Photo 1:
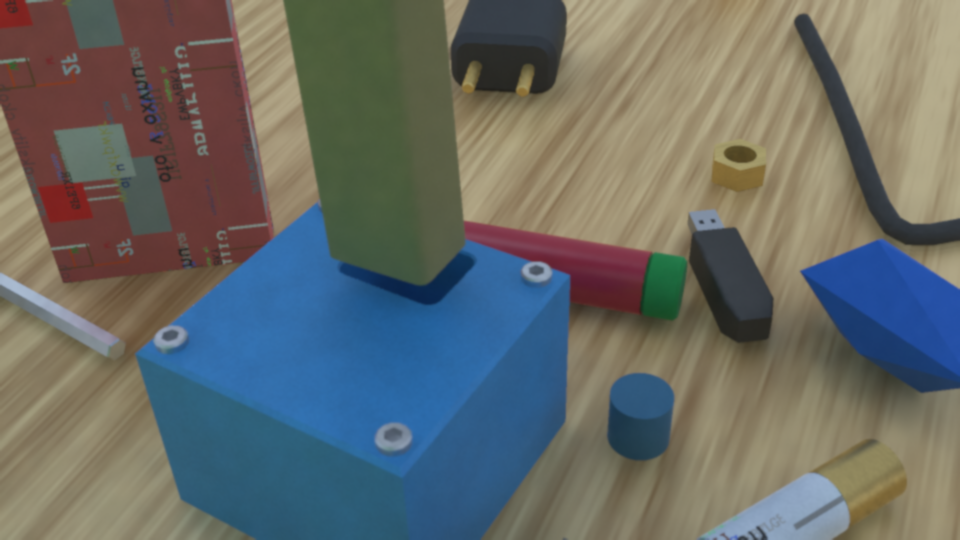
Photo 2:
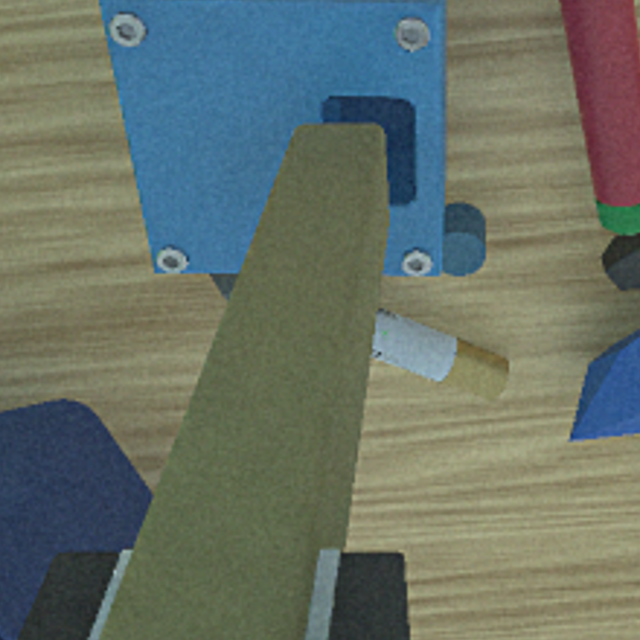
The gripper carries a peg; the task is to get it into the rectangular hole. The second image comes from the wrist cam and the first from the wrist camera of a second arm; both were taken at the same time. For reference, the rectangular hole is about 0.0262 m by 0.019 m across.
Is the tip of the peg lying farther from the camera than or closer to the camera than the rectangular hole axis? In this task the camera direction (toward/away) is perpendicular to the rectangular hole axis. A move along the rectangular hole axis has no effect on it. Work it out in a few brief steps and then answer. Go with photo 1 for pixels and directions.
Photo 1: leading end at [398, 251], rectangular hole at [407, 263]
Photo 2: leading end at [343, 177], rectangular hole at [369, 154]
Let g be the gap along the axis, d the offset away from photo 1's camera, and s the offset to the right in photo 1
s ≈ -1.7 mm
In photo 1 it looks 2.7 mm out along the axis: 0.78 g + 0.62 d = 2.7
In photo 2 it looks 5.8 mm out along the axis: 0.52 g - 0.65 d + 0.56 s = 5.8
Solving: g = 7.2 mm, d = -4.7 mm
=> closer

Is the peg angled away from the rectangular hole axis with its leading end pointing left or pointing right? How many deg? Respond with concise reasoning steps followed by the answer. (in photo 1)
Leading end at [398, 251]
50 mm back along its center line: [369, 37]
If it were straight, that would be at [378, 41]
The difference has a component of 8.8 px left
At about 5.34 px/mm, that's 8.8 / 5.34 = 1.6 mm
Its back end leans asin(1.6 / 50) = 2° that way, so its leading end points right
=> right, 2°

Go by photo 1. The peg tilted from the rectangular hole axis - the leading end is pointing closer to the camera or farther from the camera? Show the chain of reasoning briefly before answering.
If it were straight, the peg would be seen about 52° from end-on
It's seen about 54° from end-on
Its back end leans 54 - 52 = 2° farther from the camera, so its leading end points closer to the camera
=> closer
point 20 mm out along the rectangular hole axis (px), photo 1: [400, 189]
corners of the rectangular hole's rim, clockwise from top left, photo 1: [334, 269], [383, 224], [479, 257], [433, 306]
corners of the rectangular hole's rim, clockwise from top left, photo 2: [320, 98], [413, 99], [415, 206], [328, 205]
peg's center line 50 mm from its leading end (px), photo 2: [304, 335]
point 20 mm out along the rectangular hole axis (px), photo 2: [358, 207]
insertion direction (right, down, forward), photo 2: [0.00, -0.50, 0.87]
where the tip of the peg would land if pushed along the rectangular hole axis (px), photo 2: [347, 159]
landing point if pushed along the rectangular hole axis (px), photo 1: [400, 277]
